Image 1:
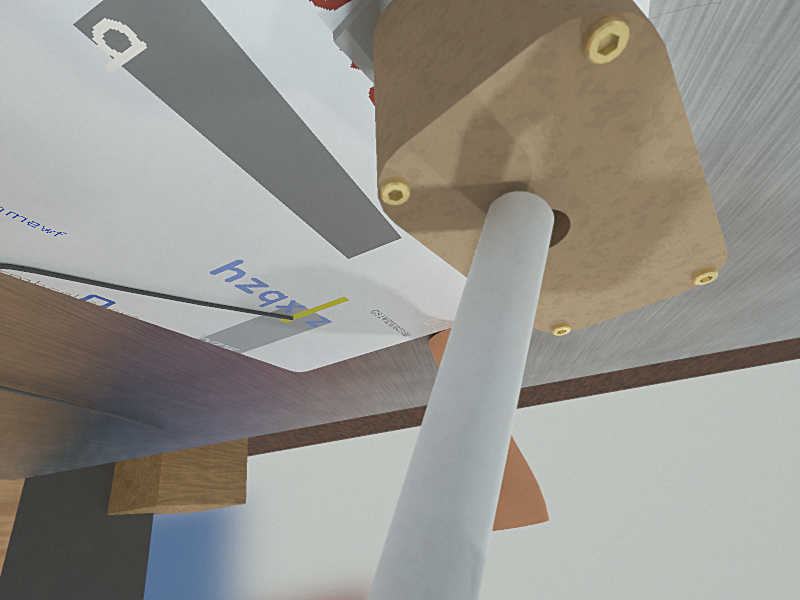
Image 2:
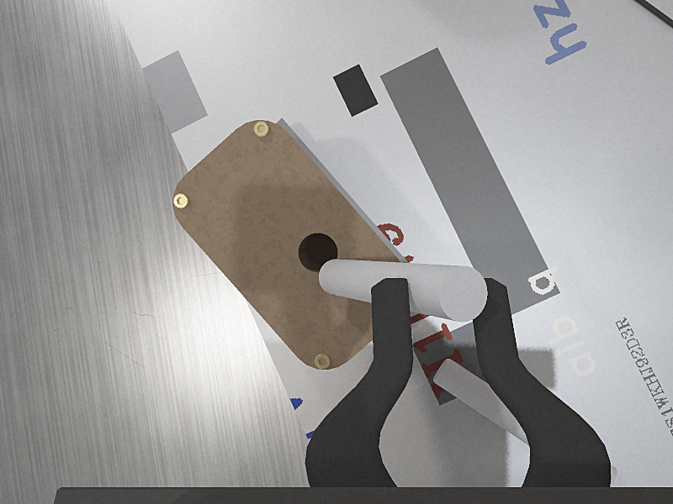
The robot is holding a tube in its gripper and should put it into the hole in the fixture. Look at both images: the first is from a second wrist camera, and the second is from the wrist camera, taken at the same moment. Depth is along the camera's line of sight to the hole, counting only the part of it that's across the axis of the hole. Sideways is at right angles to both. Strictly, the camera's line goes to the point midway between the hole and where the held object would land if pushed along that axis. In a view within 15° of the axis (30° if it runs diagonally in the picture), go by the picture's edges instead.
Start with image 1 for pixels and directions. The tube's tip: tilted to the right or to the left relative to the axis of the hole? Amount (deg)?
Right, 20.8°
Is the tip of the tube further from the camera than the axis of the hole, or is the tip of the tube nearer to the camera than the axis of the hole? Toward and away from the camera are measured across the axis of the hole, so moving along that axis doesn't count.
Nearer
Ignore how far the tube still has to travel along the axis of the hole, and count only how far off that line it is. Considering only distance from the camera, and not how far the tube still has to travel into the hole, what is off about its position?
It is too close to the camera
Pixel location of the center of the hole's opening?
(536, 232)
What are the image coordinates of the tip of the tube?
(521, 213)
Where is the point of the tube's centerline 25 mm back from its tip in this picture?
(489, 336)
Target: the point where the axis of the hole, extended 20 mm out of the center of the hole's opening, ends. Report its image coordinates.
(564, 322)
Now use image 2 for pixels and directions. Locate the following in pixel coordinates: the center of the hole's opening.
(318, 252)
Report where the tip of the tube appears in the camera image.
(334, 276)
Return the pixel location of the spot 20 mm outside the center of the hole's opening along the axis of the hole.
(314, 256)
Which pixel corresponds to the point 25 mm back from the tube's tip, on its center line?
(365, 280)
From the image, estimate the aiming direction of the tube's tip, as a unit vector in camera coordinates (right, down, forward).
[-0.35, -0.01, 0.94]
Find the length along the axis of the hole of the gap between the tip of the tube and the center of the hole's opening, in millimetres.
2 mm
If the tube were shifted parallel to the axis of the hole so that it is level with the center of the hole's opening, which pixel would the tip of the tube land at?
(334, 276)
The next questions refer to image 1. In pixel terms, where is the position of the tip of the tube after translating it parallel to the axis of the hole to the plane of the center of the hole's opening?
(518, 205)
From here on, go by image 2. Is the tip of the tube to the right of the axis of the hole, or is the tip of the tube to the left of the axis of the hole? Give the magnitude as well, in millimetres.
Right, 5 mm
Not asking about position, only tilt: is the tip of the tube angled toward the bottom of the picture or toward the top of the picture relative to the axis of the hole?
Down
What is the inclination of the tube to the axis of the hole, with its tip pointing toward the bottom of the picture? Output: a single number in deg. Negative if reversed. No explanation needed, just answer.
+2.5
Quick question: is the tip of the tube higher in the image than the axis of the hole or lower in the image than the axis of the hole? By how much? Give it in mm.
Lower, 7 mm
